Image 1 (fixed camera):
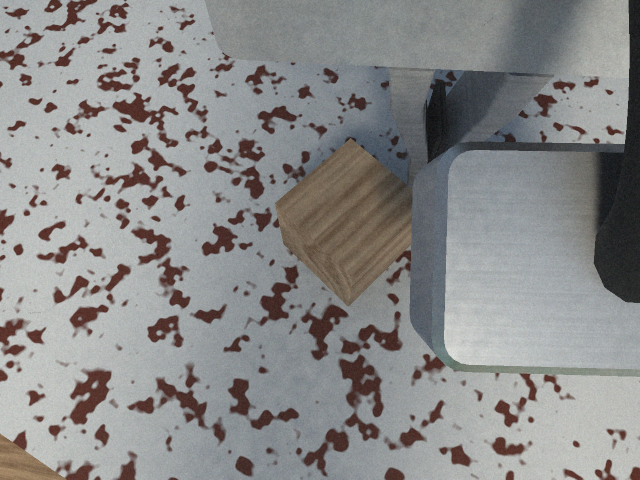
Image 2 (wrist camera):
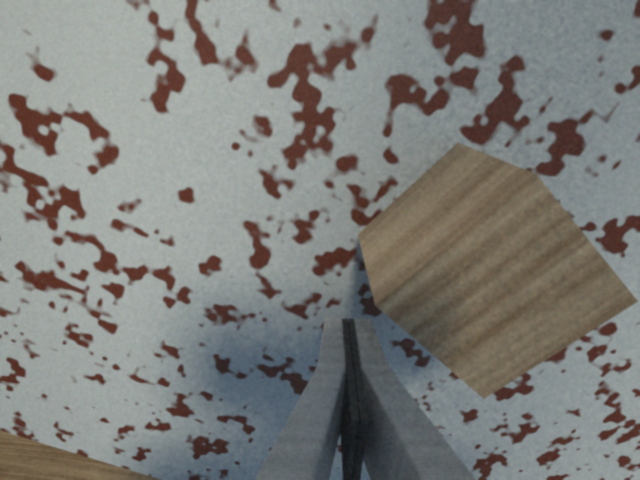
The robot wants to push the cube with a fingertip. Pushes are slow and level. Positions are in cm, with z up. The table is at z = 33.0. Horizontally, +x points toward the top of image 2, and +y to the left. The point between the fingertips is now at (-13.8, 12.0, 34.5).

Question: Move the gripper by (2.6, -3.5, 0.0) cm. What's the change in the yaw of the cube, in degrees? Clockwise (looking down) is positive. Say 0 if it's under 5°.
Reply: -38
